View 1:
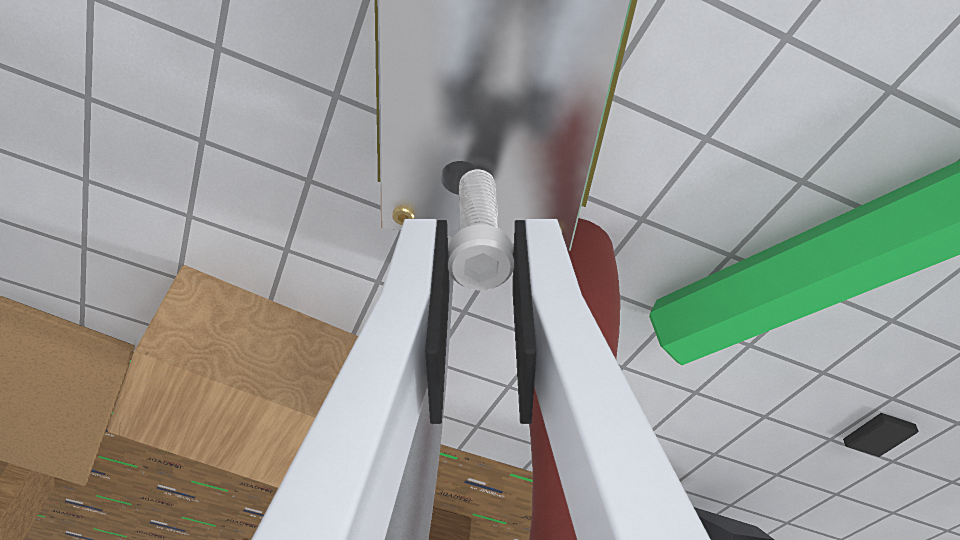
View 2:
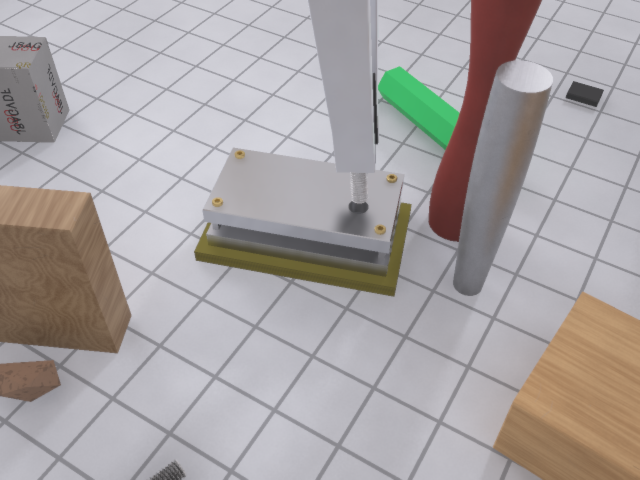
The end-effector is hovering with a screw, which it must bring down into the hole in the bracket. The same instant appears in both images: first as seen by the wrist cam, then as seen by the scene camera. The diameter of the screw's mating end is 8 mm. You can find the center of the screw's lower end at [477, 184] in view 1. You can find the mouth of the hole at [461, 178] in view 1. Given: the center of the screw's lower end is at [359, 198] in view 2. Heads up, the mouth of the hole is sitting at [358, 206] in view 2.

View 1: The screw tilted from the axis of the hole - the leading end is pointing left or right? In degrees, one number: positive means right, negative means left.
-6
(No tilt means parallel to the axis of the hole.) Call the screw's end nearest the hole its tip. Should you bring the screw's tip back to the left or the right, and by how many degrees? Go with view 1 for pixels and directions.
The right, 6°
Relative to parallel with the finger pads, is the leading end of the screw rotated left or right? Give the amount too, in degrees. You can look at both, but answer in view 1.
2° left
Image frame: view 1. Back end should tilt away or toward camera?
away
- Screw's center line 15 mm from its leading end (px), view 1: [479, 224]
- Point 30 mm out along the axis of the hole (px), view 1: [445, 274]
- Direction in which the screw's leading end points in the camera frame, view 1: [-0.03, -0.64, 0.77]
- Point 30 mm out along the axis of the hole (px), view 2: [362, 156]
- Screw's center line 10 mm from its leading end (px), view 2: [359, 181]
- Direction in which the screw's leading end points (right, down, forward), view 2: [0.05, 0.76, 0.65]
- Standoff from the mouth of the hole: 2 mm
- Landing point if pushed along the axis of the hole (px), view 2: [359, 201]
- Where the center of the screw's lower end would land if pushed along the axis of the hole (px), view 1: [477, 179]
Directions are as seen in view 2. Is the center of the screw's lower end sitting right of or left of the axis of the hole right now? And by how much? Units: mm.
0 mm
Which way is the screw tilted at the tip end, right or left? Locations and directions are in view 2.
Right
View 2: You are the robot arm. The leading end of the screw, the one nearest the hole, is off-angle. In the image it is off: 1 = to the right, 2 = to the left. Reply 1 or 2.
1
